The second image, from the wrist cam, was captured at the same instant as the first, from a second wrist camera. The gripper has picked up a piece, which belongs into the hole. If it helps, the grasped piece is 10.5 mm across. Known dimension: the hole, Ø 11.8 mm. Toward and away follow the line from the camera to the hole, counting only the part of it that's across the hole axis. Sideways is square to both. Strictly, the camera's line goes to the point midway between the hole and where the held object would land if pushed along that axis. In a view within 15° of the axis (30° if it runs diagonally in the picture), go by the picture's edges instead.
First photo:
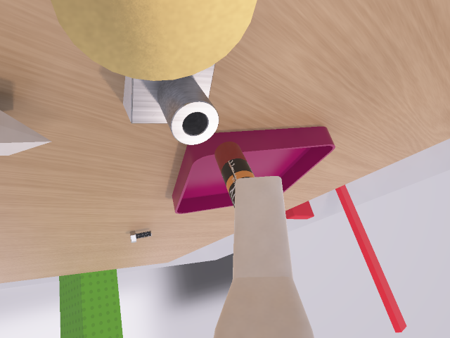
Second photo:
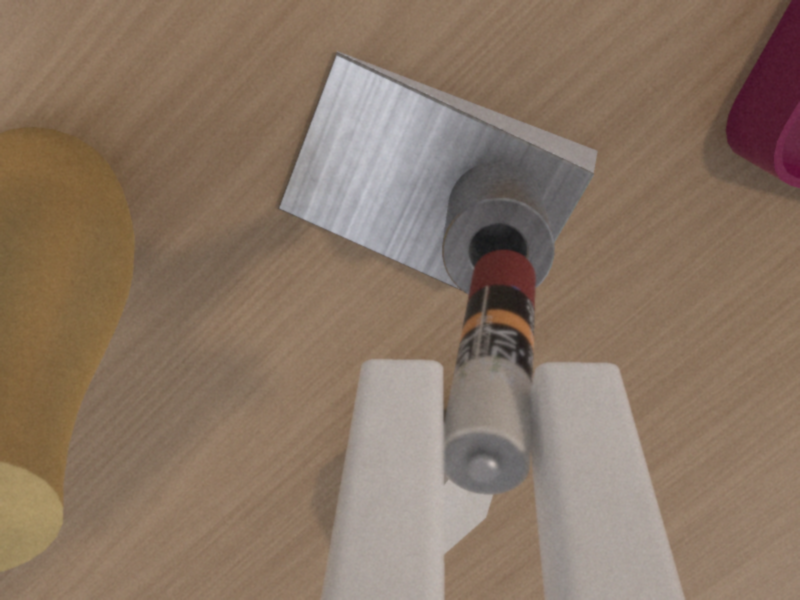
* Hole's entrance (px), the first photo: (195, 124)
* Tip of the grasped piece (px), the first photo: (227, 152)
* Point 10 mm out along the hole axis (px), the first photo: (202, 136)
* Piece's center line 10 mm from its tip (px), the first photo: (234, 167)
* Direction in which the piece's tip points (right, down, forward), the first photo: [-0.25, -0.61, 0.76]
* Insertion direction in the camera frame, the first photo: [-0.37, -0.62, 0.69]
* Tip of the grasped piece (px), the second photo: (503, 276)
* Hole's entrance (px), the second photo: (497, 252)
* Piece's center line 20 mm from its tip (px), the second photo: (496, 345)
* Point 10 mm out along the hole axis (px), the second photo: (498, 271)
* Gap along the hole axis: 25.1 mm
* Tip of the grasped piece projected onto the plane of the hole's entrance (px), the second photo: (500, 227)
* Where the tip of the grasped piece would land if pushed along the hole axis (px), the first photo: (206, 120)
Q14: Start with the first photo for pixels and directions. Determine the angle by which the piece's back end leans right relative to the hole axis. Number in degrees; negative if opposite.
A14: -5.4
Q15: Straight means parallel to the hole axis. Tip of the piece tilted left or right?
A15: Right
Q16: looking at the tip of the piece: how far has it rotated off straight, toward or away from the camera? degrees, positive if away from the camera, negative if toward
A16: +5.7°
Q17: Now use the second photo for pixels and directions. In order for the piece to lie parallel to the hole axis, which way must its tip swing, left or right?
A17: Left
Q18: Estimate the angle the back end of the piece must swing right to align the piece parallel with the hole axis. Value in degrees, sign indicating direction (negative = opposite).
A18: 5.0
